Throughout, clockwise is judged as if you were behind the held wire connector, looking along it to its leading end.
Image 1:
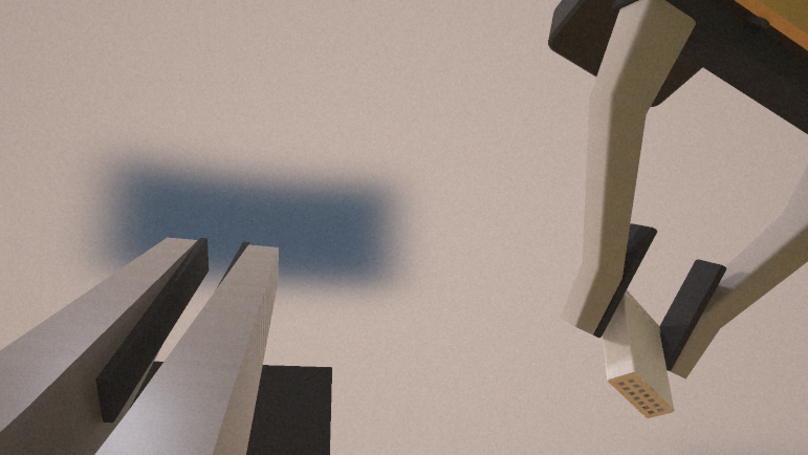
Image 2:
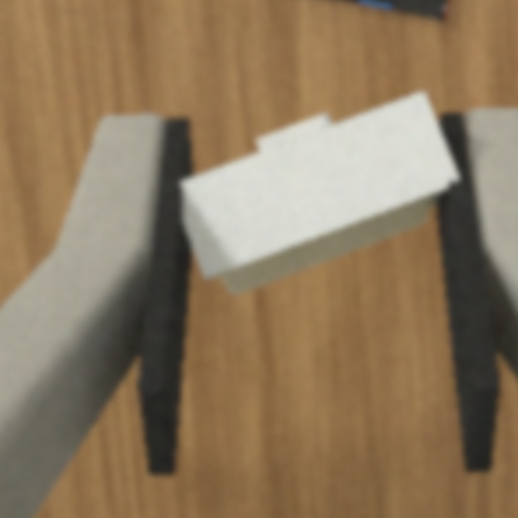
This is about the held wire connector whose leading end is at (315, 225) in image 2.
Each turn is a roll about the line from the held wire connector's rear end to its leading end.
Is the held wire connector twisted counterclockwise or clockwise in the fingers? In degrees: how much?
Counterclockwise, 20 deg
